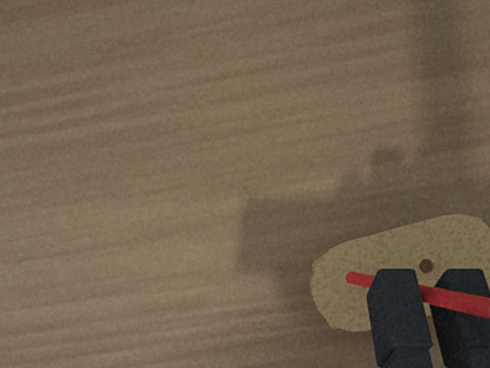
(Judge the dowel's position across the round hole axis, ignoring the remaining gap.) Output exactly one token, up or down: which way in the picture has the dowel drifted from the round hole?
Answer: down
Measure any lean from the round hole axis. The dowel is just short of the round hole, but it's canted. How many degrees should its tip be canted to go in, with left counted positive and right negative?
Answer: -21°
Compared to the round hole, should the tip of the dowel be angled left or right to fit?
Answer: Right.
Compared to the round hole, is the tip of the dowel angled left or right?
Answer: Left.
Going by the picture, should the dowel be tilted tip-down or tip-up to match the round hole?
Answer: tip-down
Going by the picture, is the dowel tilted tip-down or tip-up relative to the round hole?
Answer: tip-up
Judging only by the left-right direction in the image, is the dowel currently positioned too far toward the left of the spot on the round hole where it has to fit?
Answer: Yes
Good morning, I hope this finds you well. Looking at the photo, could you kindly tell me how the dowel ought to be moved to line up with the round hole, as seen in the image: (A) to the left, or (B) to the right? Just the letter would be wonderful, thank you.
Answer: B
